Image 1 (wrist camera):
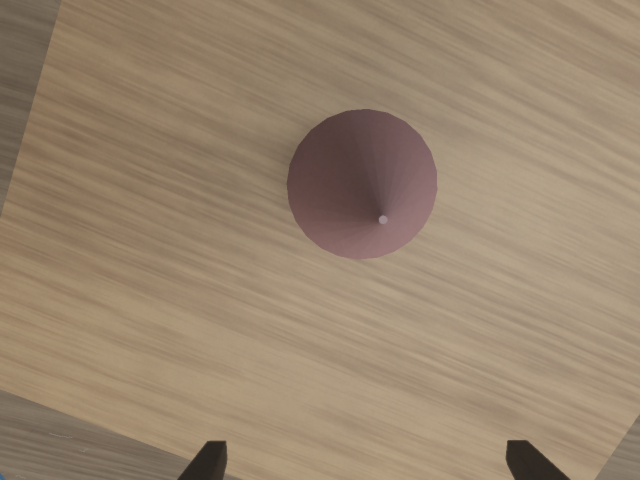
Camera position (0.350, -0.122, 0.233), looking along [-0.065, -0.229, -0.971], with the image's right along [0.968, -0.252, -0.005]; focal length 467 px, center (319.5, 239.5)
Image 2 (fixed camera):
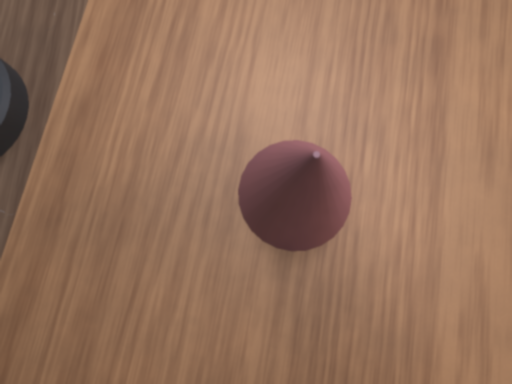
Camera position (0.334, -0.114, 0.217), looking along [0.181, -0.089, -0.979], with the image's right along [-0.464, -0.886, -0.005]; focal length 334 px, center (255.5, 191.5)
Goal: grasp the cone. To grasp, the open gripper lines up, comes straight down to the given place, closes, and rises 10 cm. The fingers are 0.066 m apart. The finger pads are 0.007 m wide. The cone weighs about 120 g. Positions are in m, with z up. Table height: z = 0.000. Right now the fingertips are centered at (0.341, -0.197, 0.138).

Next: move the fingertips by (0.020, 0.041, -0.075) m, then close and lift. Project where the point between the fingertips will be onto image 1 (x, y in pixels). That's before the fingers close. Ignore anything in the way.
(375, 207)

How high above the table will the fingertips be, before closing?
0.063 m

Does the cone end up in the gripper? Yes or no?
Yes

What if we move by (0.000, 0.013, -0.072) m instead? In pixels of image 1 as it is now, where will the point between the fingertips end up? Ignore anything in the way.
(341, 292)

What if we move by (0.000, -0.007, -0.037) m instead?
(360, 388)
